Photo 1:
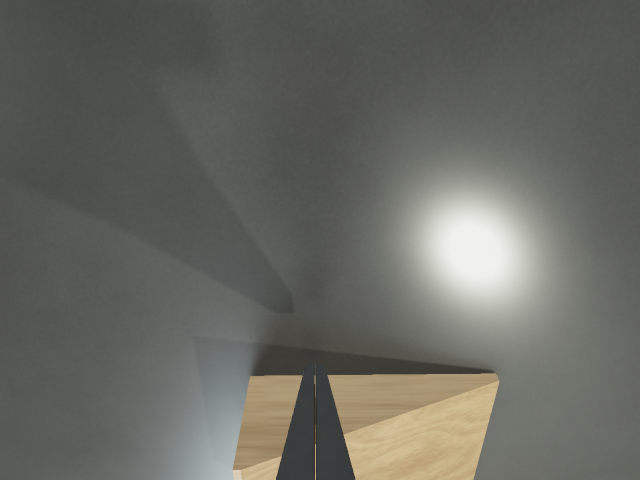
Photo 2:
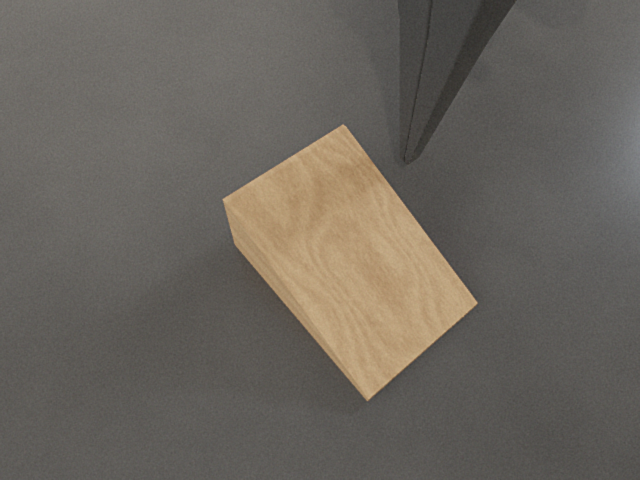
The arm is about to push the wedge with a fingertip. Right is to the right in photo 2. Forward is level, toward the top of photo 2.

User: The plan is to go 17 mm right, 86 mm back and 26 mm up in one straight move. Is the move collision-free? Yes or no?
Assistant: Yes
